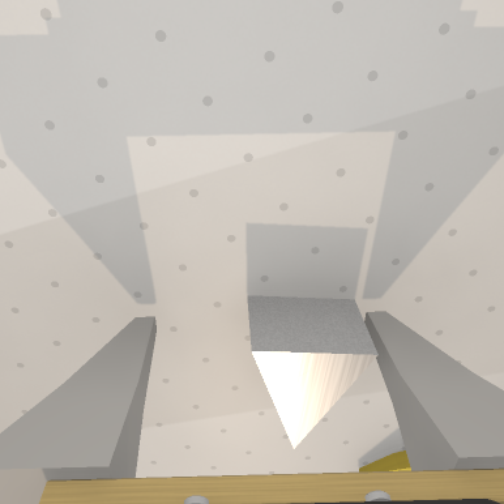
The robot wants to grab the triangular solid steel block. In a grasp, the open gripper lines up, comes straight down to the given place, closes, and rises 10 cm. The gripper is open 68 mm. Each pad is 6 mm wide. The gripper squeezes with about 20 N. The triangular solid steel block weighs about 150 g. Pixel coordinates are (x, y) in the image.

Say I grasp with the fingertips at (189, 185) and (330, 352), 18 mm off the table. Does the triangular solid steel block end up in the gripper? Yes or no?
No
